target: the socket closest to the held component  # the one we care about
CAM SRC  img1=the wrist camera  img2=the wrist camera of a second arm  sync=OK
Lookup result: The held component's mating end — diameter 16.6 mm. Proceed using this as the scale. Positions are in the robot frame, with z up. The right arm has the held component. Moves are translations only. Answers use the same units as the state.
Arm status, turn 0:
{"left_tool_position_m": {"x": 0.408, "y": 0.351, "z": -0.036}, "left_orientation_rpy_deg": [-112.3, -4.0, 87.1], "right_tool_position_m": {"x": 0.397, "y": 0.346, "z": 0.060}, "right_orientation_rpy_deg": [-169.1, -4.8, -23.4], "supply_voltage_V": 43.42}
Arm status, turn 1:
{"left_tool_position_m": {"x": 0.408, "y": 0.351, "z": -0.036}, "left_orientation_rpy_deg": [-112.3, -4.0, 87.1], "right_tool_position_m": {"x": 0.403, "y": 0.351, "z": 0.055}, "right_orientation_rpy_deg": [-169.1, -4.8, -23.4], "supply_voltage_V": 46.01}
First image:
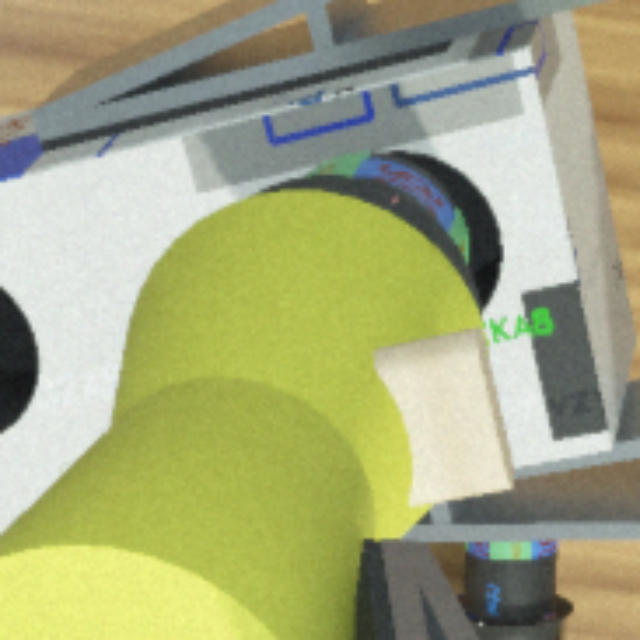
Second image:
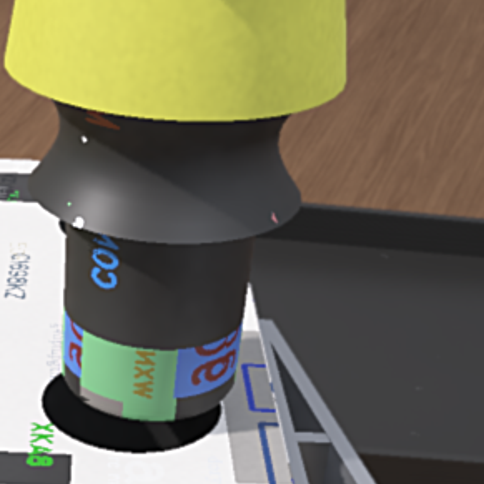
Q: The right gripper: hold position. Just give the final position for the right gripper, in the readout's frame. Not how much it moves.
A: {"x": 0.403, "y": 0.351, "z": 0.055}

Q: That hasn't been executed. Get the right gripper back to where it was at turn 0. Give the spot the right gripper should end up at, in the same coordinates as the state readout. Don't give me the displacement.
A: {"x": 0.397, "y": 0.346, "z": 0.060}
